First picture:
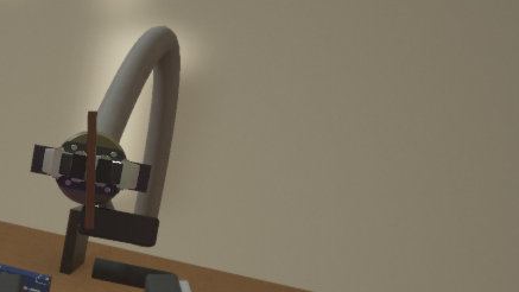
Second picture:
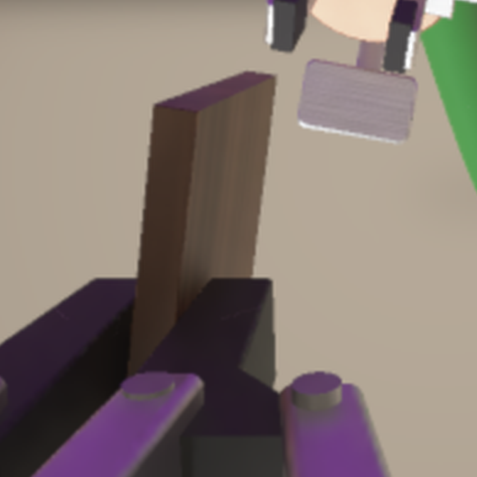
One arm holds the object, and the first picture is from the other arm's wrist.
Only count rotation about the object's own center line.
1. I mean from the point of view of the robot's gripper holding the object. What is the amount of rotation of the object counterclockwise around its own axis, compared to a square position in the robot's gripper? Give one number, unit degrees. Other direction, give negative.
-9

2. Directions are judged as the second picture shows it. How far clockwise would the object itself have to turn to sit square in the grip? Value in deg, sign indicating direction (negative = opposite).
-9
